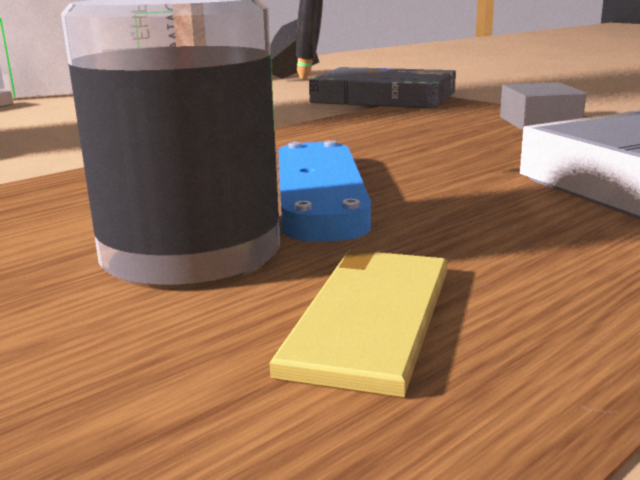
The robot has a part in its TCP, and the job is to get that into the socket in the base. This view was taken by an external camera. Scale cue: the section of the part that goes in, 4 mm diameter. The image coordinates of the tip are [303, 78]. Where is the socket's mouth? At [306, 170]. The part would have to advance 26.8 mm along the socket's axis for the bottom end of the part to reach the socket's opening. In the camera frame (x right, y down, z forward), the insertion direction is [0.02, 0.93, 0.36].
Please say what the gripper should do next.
Tilt the part's tail end 7.9° left and 2.2° away from the camera, pivoting on its tip. Then push it straight in.
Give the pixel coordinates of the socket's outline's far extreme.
[306, 168]
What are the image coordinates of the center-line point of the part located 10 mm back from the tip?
[307, 41]
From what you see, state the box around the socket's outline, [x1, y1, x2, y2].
[299, 168, 314, 172]
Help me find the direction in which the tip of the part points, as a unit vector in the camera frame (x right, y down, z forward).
[-0.12, 0.91, 0.39]
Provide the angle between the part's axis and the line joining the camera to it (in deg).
79.6
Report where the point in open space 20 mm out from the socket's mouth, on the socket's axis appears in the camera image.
[304, 102]
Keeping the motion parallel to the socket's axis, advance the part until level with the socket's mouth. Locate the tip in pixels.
[306, 170]
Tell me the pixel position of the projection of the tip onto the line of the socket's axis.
[303, 78]
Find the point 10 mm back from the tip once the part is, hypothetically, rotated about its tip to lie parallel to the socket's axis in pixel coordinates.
[302, 41]
